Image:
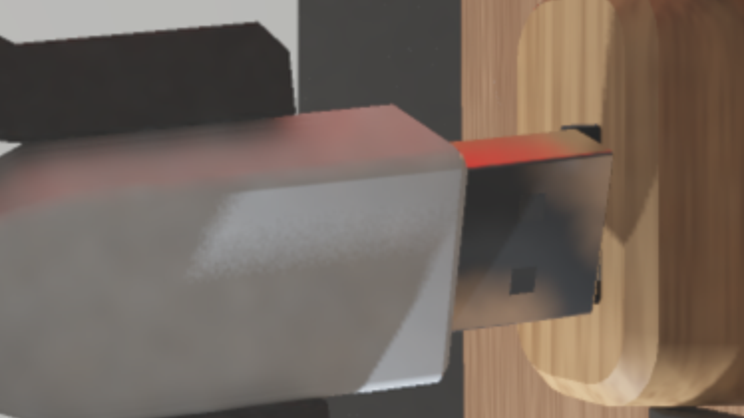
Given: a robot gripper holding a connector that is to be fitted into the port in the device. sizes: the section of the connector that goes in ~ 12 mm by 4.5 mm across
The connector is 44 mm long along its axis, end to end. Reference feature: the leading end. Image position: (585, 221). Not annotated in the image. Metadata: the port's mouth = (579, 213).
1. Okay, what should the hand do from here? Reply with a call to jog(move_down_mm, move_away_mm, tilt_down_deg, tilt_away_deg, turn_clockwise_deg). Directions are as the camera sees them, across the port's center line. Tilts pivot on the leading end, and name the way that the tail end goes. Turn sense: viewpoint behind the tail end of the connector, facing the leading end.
jog(-0.6, 4.8, -7, 0, -22)
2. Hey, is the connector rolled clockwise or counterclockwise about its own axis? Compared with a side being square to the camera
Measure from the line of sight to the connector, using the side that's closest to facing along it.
Clockwise
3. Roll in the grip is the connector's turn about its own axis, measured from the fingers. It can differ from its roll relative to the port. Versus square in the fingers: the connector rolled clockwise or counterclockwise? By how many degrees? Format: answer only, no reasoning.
Clockwise, 22°
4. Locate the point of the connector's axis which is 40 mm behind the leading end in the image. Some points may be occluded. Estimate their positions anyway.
(13, 288)
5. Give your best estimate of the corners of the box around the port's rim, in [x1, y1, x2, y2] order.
[558, 123, 601, 305]
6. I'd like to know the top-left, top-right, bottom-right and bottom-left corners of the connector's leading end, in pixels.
(575, 127), (616, 151), (594, 315), (555, 286)
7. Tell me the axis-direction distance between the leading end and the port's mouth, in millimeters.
2.8 mm
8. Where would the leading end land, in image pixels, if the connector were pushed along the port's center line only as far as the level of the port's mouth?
(622, 222)
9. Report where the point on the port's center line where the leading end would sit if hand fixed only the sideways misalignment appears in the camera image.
(544, 212)
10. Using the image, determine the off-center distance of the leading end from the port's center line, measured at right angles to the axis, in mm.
4.9 mm
